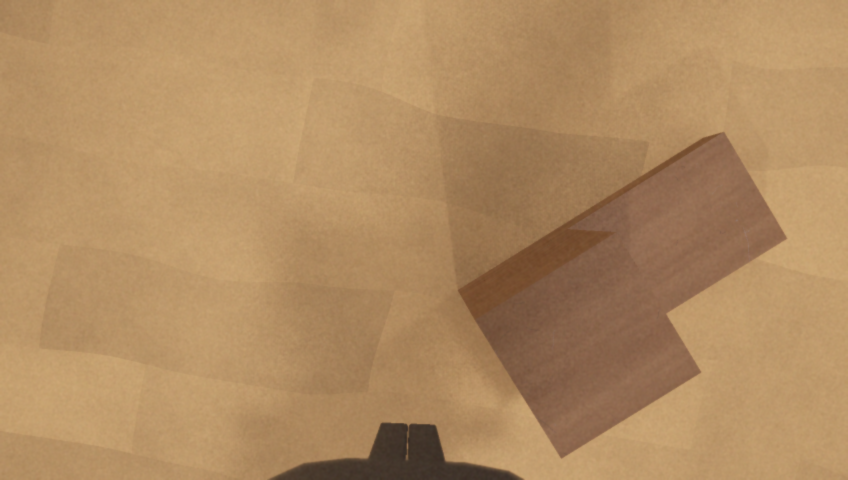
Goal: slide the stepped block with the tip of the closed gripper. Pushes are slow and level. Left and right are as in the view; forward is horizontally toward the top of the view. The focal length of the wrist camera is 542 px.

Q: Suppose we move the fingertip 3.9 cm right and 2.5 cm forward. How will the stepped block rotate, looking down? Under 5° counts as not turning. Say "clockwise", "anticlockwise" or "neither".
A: neither
